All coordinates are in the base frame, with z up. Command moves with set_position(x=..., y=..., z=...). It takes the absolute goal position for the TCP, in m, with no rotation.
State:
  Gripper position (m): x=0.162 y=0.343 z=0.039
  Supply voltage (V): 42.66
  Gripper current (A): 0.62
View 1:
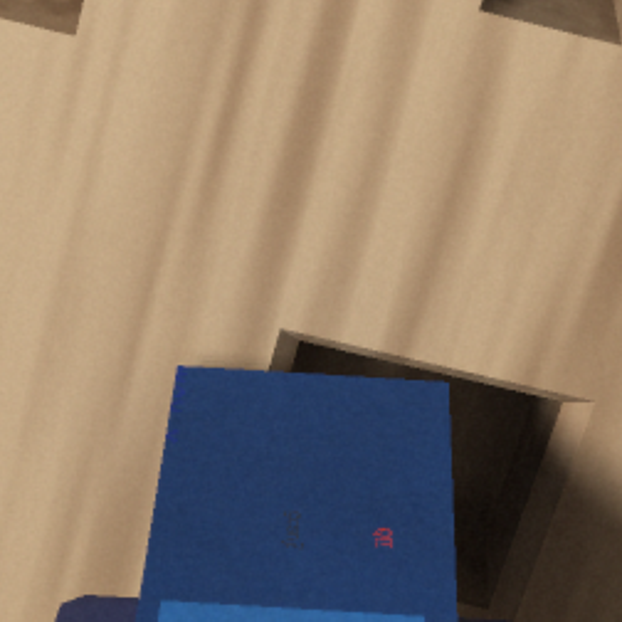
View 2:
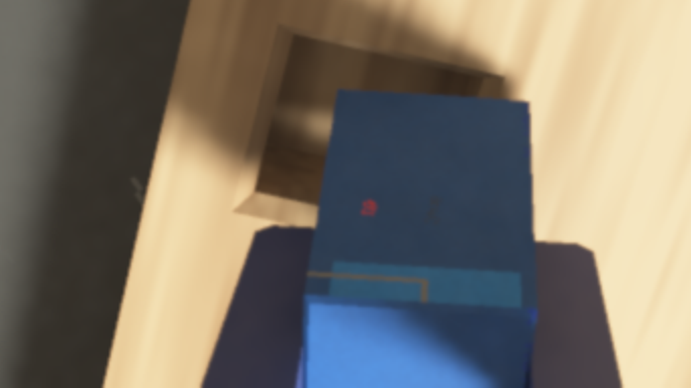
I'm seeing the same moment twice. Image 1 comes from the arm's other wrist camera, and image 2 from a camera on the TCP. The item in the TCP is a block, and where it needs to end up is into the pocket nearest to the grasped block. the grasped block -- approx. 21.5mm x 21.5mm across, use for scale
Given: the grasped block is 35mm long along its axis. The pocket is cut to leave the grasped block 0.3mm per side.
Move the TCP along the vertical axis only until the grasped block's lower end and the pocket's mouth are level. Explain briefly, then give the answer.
Now at x=0.162 y=0.343 z=0.039
Move by x=0.000 y=0.000 z=-0.002
x: 0.162 + 0.000 = 0.162
y: 0.343 + 0.000 = 0.343
z: 0.039 - 0.002 = 0.037
Answer: set_position(x=0.162, y=0.343, z=0.037)

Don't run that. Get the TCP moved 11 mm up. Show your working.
Now at x=0.162 y=0.343 z=0.039
Move by x=0.000 y=0.000 z=0.011
x: 0.162 + 0.000 = 0.162
y: 0.343 + 0.000 = 0.343
z: 0.039 + 0.011 = 0.050
Answer: set_position(x=0.162, y=0.343, z=0.050)

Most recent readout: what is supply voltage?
42.66 V
